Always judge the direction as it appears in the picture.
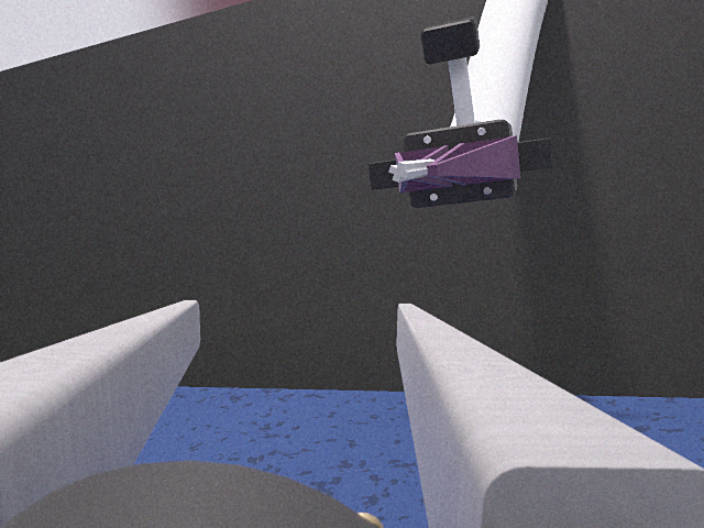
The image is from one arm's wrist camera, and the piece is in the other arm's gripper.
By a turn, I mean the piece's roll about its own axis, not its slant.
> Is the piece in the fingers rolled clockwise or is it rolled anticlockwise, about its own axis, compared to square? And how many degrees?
clockwise, 27 deg

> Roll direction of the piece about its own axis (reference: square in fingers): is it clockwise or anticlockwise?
clockwise

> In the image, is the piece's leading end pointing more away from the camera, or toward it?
toward
